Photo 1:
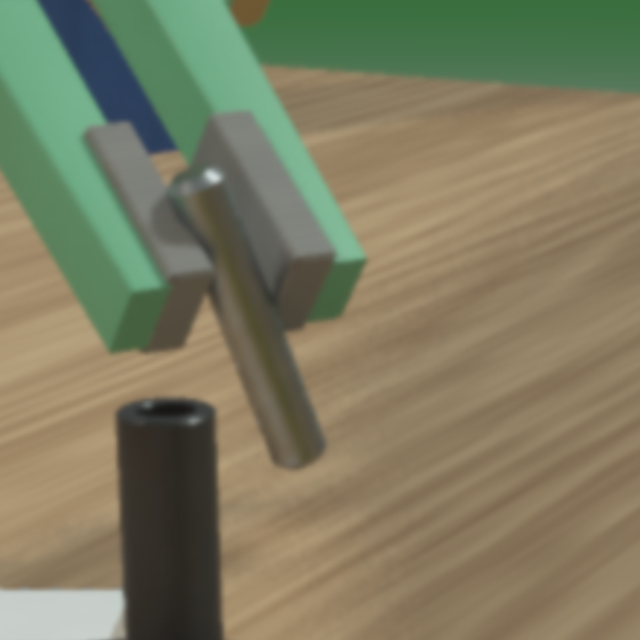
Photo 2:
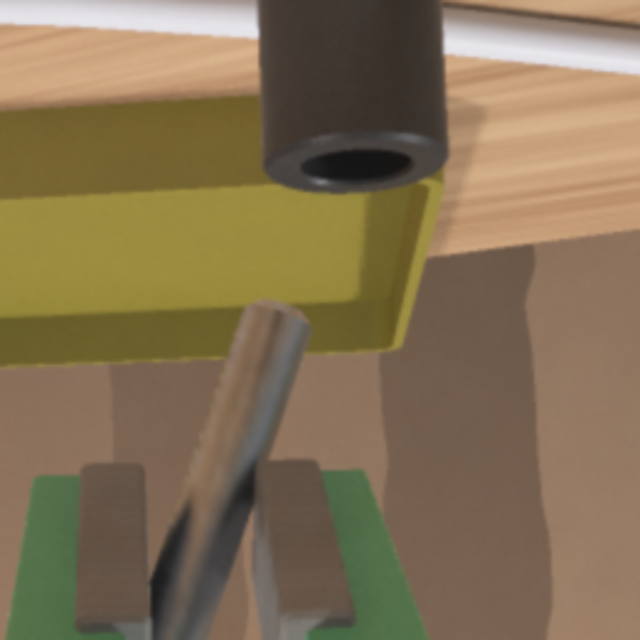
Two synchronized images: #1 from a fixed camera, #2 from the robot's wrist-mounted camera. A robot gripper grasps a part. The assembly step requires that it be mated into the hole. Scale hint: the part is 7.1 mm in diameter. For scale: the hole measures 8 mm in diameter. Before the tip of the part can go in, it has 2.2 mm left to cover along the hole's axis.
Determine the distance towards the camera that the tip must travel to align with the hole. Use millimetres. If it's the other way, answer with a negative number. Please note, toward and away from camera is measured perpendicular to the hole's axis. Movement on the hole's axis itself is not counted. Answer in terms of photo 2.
+36.8
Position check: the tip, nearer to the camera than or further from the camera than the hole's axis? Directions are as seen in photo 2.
further
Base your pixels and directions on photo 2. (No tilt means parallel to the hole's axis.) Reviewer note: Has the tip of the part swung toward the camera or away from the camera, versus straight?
The tip has swung 5° away from the camera.
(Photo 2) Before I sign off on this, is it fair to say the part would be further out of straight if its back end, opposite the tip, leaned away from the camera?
No
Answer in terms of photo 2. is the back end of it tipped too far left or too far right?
left
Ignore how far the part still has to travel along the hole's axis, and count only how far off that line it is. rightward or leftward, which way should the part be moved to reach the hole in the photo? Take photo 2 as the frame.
rightward
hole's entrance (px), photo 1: [165, 409]
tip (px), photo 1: [302, 459]
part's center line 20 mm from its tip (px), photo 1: [246, 316]
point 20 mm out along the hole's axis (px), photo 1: [159, 262]
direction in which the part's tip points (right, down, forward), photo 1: [0.29, 0.84, 0.46]
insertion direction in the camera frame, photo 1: [0.00, 0.95, 0.31]
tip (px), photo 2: [281, 309]
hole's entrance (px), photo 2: [355, 168]
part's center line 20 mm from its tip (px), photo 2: [216, 500]
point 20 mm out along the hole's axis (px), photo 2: [366, 441]
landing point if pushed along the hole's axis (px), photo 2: [280, 287]
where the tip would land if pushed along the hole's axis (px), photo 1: [303, 477]
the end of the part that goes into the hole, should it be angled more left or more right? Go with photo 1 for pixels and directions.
left
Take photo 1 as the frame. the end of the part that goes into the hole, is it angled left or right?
right
